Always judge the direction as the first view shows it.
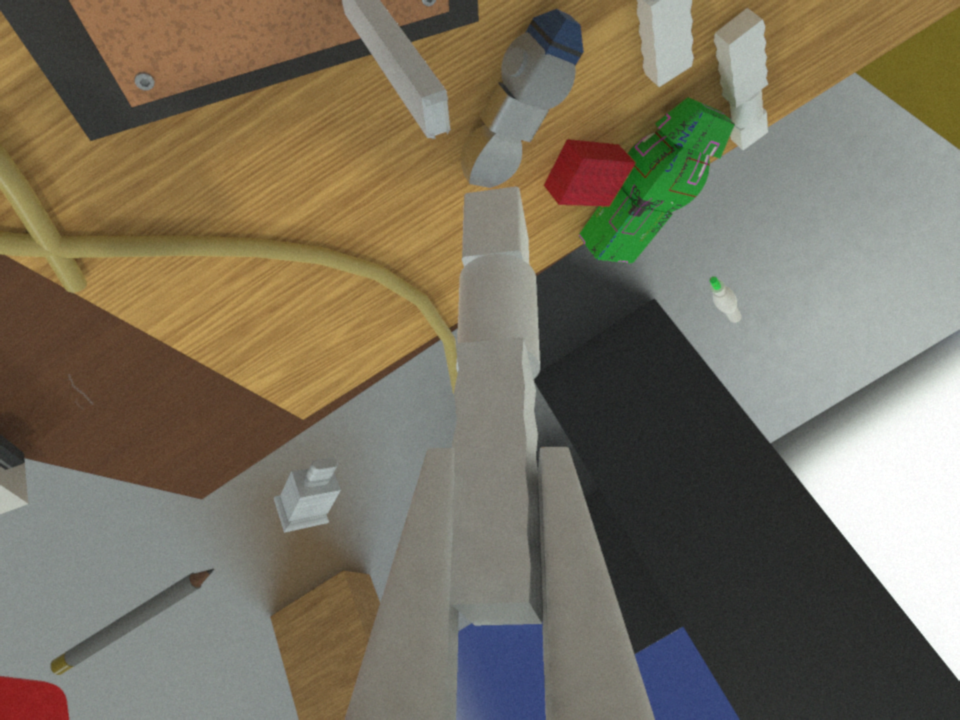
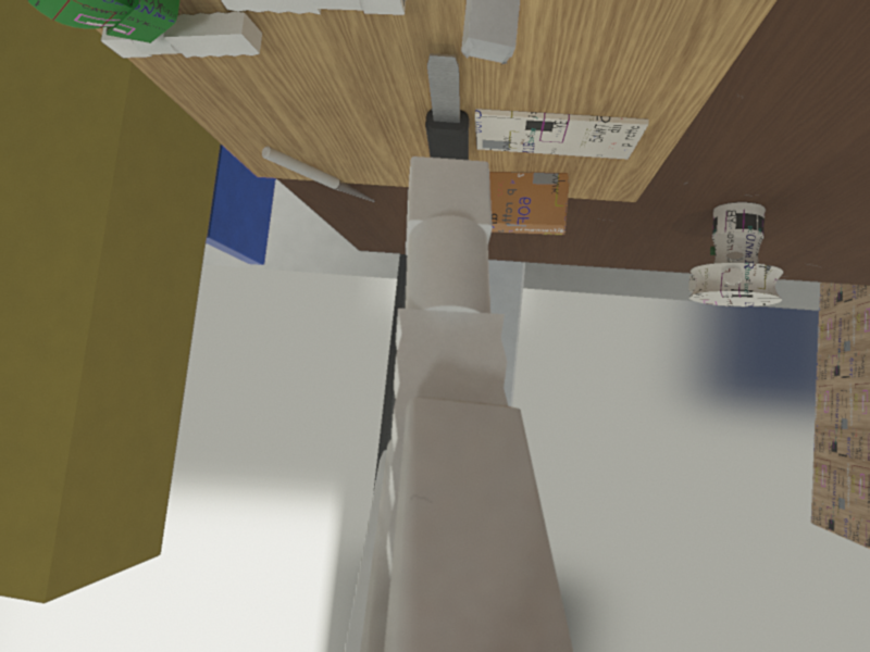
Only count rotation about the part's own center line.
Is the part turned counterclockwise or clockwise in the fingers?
counterclockwise
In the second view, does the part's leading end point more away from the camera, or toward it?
away
